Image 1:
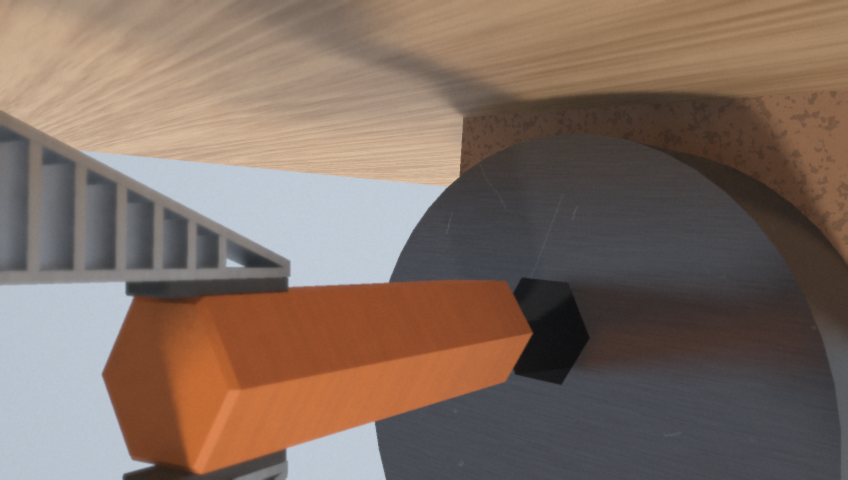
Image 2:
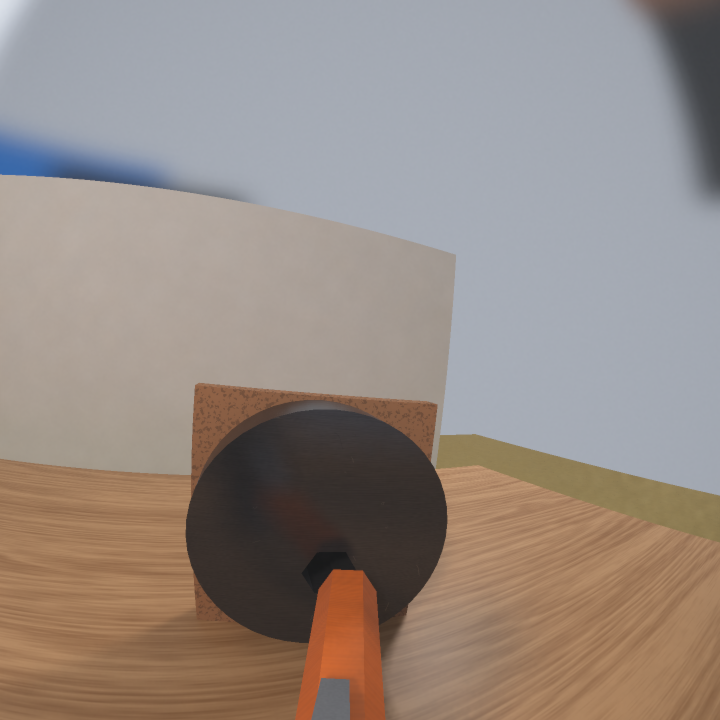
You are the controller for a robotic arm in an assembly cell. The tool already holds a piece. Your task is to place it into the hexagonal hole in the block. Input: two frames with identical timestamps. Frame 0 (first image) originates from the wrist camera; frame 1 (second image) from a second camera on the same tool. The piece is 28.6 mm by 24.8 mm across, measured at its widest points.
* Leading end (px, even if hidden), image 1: (481, 329)
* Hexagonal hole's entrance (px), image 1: (541, 329)
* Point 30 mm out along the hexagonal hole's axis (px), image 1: (463, 335)
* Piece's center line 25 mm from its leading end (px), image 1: (432, 337)
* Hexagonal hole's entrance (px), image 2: (329, 572)
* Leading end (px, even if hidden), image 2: (347, 589)
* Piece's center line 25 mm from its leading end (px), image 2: (345, 618)
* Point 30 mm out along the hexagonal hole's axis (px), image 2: (342, 604)
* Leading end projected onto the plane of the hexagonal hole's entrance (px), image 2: (340, 572)
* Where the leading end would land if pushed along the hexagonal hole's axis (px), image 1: (523, 326)
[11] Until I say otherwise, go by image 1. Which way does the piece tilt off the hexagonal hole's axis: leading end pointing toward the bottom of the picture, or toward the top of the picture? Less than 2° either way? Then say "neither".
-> Up
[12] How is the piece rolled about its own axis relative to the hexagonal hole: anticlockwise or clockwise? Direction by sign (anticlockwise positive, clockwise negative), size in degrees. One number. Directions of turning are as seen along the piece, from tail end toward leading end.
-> 4
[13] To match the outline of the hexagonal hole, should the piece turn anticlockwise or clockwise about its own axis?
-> Clockwise
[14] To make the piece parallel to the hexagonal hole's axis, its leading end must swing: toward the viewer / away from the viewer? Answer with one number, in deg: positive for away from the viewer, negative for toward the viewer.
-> -15
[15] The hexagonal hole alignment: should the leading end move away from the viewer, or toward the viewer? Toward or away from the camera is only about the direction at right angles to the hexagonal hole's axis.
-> Toward
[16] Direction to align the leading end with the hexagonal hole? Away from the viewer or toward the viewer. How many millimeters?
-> 5.6 mm toward
